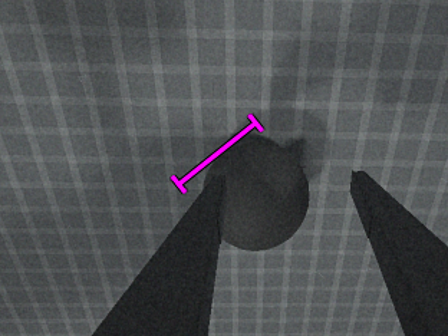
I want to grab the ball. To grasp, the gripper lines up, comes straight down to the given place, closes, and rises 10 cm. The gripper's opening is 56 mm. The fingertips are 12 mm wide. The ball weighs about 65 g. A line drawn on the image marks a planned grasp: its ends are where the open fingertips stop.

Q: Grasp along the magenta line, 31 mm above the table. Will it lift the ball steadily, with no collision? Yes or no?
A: No
